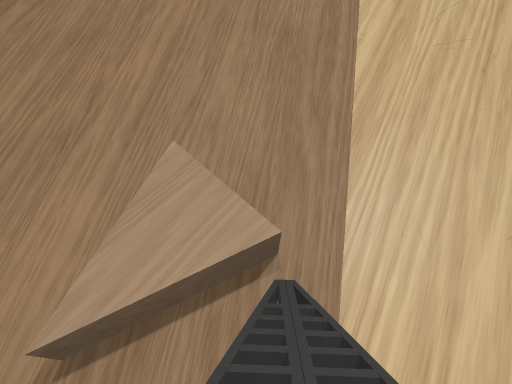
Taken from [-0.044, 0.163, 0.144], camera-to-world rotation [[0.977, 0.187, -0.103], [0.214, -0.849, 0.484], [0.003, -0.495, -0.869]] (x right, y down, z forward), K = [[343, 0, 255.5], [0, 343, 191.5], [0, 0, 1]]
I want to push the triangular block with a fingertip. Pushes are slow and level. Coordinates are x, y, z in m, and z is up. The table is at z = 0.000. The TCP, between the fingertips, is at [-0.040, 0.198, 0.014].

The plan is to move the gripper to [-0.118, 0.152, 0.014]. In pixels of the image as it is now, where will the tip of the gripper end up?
[30, 368]

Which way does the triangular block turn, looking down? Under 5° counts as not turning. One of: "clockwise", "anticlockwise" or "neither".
neither
